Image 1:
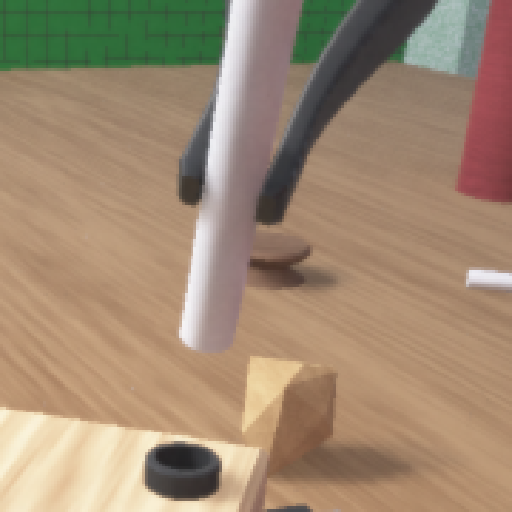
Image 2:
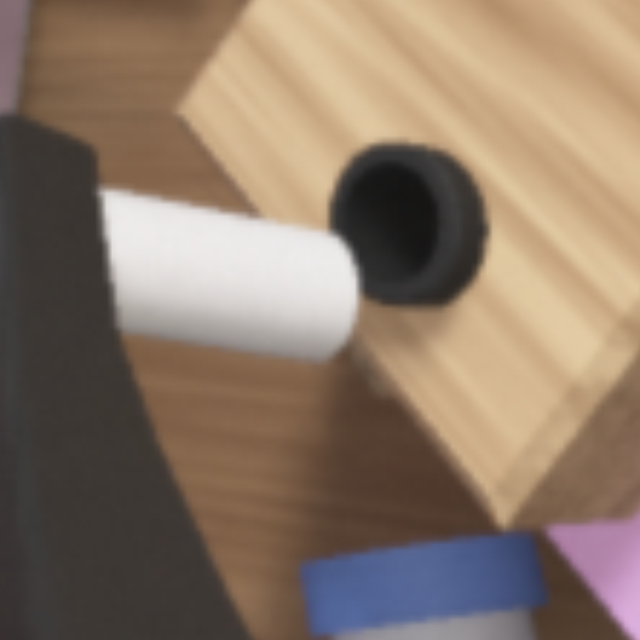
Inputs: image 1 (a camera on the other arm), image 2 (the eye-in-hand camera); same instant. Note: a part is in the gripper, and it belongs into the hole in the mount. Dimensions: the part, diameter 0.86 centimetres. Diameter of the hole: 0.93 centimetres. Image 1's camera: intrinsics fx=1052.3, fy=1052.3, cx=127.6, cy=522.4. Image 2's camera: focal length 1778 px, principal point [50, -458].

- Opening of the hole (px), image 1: [183, 457]
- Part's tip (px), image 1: [207, 336]
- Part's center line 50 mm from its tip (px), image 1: [265, 12]
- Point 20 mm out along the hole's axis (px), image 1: [192, 340]
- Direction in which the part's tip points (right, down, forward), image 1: [-0.09, 0.69, 0.72]
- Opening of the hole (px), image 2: [389, 221]
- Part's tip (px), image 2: [317, 296]
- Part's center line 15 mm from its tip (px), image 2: [143, 265]
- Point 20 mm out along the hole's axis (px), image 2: [238, 201]
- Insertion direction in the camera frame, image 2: [0.68, 0.33, 0.66]
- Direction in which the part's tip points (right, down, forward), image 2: [0.84, 0.32, 0.44]
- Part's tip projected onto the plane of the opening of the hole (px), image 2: [451, 307]
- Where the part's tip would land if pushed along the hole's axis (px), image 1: [198, 437]

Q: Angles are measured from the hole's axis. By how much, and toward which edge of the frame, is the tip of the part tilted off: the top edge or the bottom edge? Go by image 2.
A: 3° toward the bottom edge

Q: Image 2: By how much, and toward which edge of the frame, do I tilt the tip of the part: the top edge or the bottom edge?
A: 3° toward the top edge

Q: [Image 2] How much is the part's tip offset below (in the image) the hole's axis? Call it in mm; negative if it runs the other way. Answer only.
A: 6

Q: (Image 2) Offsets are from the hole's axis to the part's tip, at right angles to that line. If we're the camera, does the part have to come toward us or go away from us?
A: away from us

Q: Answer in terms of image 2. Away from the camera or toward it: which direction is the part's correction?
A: Away from the camera.

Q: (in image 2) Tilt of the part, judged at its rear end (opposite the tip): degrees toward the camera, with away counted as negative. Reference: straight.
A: -15°

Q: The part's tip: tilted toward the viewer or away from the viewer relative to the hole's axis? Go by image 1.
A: Away

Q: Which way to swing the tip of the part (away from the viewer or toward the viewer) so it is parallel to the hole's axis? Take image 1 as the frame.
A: Toward
